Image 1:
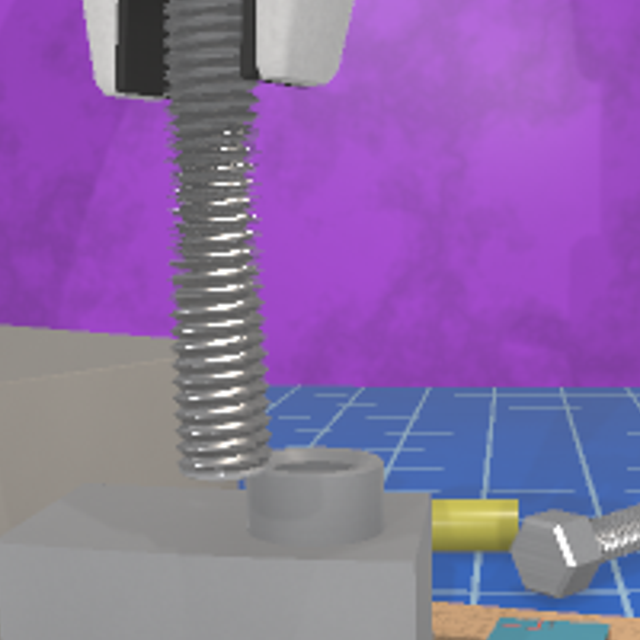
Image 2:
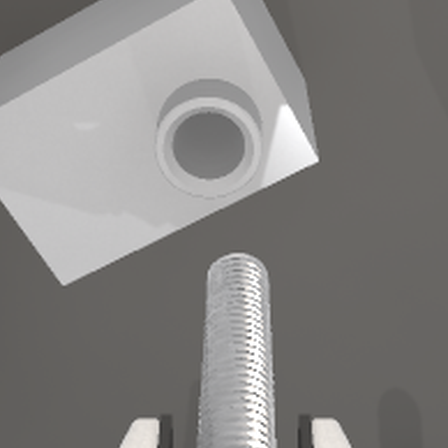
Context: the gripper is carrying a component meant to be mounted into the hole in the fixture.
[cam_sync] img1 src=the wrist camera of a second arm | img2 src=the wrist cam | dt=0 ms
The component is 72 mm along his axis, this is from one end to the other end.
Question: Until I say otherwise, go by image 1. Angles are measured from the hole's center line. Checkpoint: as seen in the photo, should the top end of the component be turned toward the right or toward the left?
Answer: right
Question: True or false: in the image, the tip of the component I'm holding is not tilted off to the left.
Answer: True
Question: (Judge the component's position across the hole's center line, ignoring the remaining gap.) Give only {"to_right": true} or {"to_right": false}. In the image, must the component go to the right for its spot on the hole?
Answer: {"to_right": true}
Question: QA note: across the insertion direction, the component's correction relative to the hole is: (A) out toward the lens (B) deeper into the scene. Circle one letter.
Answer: B
